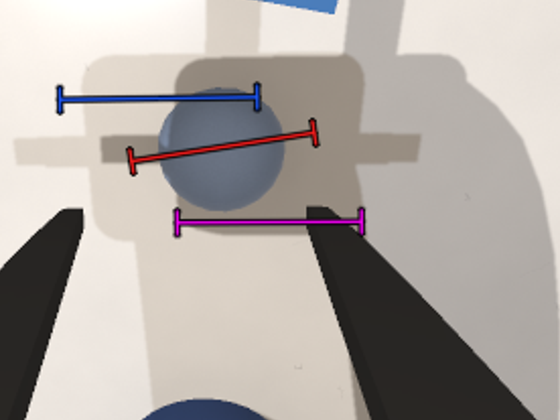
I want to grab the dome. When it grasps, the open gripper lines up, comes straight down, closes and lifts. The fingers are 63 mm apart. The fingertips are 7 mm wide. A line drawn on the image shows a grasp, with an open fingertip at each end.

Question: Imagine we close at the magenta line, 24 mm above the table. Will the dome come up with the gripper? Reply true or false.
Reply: false
